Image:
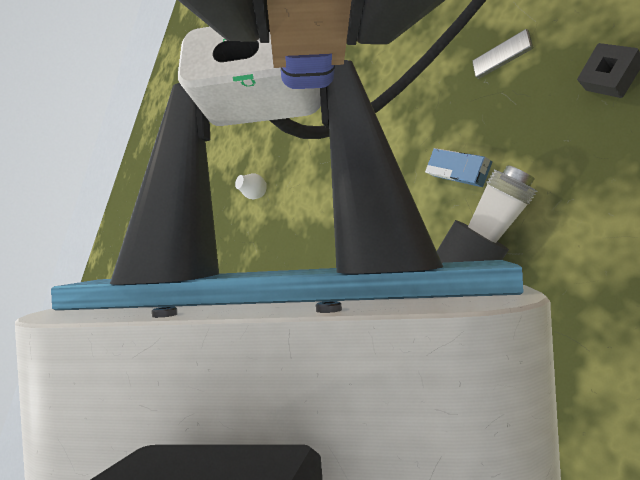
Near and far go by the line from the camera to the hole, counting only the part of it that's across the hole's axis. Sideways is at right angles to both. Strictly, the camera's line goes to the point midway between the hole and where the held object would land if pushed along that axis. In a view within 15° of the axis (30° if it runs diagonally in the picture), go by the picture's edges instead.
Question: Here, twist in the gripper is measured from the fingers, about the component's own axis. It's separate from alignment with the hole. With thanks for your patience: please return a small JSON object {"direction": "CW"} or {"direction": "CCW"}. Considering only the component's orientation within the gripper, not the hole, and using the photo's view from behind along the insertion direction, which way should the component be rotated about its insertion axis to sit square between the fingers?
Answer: {"direction": "CW"}
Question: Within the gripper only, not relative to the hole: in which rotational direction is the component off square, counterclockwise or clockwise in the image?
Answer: Counterclockwise
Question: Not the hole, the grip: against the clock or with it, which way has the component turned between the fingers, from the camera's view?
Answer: against
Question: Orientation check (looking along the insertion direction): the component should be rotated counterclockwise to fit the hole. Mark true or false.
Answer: False
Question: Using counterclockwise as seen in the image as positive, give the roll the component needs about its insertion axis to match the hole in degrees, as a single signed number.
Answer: -5
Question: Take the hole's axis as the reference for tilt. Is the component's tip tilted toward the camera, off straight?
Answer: No.
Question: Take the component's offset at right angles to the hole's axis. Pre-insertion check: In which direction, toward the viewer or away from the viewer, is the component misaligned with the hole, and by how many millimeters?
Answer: Toward the viewer, 16.3 mm
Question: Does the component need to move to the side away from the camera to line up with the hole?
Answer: Yes
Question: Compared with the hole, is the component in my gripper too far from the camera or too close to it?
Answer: It's too close to the camera.
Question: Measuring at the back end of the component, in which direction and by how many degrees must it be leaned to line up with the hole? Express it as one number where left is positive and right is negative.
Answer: +12°
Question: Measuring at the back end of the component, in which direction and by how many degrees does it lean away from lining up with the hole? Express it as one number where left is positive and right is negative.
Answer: -12°
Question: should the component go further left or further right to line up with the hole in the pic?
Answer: further left
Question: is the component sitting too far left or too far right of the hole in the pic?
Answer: too far right
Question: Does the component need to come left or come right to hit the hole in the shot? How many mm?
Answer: Left, 11.0 mm
